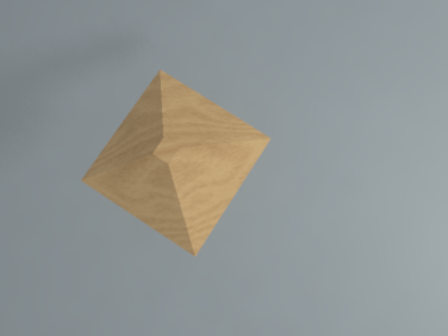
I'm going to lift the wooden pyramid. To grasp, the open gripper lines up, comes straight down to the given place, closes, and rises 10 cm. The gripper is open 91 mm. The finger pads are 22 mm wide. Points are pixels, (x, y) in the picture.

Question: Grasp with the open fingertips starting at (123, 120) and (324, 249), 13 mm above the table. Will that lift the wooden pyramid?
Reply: No.
